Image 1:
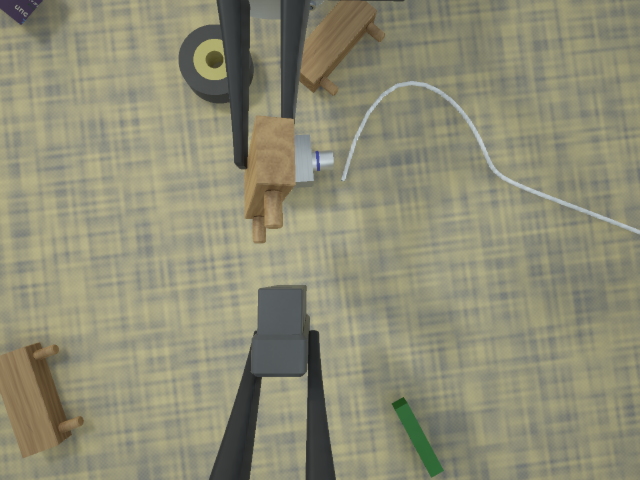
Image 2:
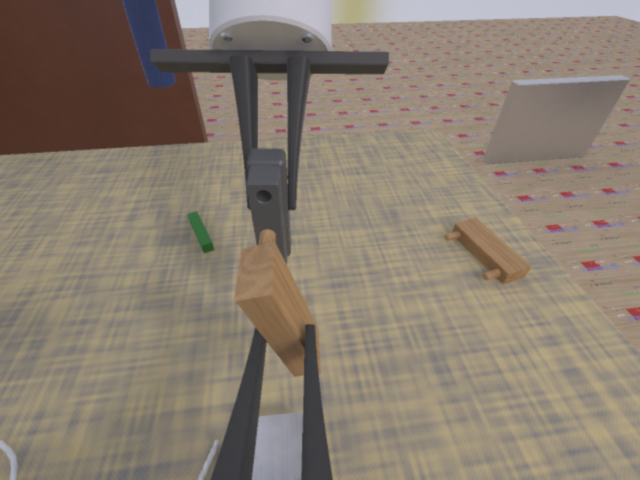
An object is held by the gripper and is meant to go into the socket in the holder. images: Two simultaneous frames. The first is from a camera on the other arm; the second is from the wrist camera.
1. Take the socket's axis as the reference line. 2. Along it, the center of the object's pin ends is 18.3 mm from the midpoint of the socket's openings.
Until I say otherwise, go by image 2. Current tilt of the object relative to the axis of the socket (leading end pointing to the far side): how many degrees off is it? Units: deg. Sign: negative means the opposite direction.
0.5

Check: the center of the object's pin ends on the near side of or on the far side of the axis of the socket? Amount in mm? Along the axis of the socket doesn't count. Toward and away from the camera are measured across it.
0 mm

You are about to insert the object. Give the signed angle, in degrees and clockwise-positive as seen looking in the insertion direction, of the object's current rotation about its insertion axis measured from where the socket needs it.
-14.9°

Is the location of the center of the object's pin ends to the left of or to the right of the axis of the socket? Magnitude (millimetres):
Right, 9 mm

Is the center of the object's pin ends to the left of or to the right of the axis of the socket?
Right

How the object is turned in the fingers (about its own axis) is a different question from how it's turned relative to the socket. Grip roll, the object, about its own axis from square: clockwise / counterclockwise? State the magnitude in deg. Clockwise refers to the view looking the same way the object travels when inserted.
Counterclockwise, 14.9°

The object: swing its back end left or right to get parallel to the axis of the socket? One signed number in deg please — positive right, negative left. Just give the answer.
-2.1

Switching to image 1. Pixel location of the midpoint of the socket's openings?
(287, 286)

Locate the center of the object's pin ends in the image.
(265, 236)

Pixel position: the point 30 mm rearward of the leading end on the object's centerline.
(264, 158)

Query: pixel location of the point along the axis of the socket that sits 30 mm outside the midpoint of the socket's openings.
(289, 205)

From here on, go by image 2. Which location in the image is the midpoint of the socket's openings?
(268, 235)

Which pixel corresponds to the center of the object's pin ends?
(286, 270)

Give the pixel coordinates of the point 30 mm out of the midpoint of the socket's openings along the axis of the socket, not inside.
(261, 291)

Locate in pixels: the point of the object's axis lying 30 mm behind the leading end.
(285, 336)

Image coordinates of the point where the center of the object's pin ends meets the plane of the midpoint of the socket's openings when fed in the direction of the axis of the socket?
(288, 238)

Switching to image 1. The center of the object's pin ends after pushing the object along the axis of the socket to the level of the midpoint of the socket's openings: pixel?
(264, 285)
